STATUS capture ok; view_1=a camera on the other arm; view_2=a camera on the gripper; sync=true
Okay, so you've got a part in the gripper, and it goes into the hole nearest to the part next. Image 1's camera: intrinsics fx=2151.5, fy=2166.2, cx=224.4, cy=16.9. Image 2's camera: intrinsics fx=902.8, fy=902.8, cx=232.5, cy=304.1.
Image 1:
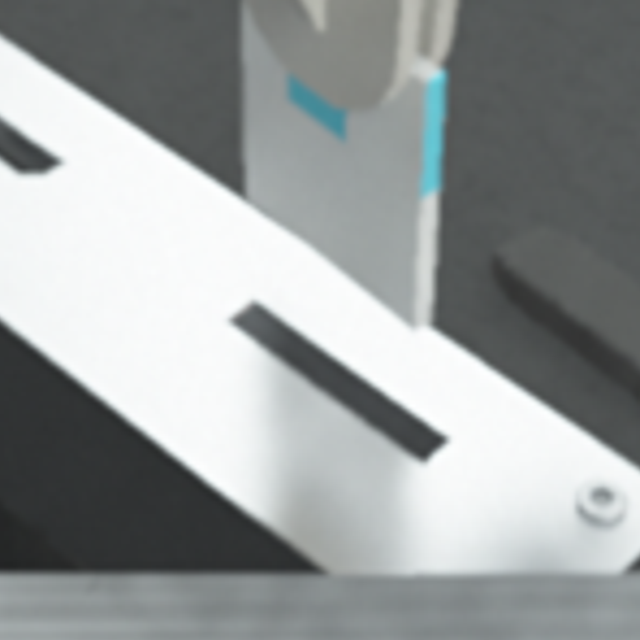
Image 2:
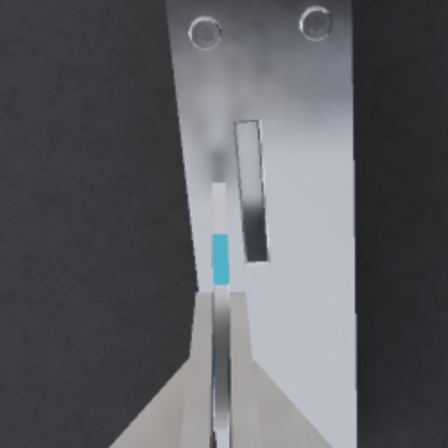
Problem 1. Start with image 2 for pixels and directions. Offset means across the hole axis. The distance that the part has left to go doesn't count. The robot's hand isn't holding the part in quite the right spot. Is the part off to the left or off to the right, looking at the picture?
It's off to the left.
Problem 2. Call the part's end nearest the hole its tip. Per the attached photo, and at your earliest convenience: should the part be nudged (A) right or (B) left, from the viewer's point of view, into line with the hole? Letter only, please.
A
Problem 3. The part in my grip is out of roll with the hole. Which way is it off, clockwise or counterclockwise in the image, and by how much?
Clockwise, by 5°.
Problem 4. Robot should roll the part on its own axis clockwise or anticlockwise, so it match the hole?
anticlockwise
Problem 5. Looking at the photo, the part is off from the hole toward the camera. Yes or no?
No
